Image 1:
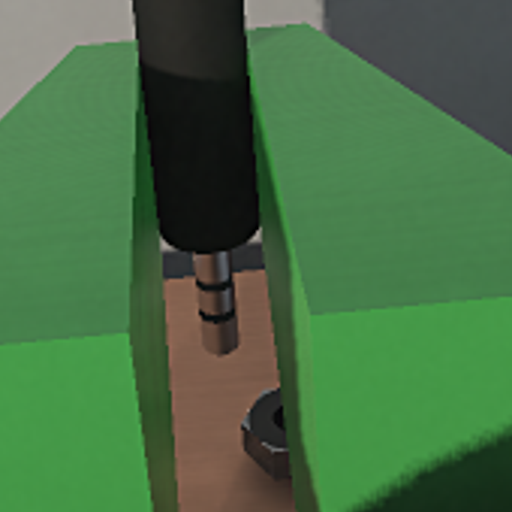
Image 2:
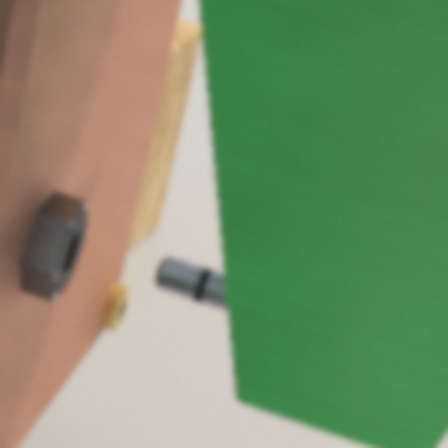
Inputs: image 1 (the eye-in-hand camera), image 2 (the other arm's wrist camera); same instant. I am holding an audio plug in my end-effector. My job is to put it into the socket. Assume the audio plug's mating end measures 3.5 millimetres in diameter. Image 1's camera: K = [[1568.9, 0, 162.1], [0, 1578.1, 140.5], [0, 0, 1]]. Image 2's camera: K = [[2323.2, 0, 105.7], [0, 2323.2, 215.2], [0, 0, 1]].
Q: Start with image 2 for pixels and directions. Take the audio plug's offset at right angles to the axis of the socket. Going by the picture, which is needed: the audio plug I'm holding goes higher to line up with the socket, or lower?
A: lower
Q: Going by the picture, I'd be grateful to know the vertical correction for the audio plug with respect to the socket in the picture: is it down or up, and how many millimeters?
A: Down, 0.9 mm
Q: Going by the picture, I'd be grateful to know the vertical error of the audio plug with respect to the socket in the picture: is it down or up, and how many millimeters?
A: Up, 0.9 mm
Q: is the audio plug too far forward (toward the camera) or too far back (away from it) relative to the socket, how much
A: too far back, 6.6 mm
